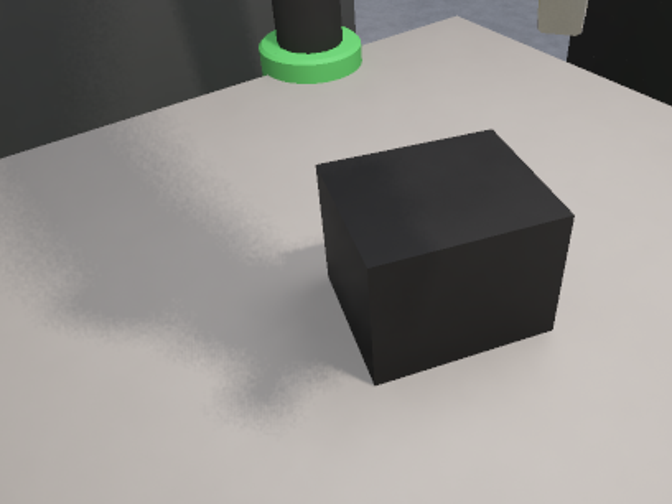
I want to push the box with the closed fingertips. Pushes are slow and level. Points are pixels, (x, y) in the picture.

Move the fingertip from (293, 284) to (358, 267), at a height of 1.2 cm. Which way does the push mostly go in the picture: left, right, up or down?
right

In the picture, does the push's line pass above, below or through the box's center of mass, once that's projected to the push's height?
Above it

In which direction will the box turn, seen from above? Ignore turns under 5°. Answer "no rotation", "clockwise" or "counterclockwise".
clockwise
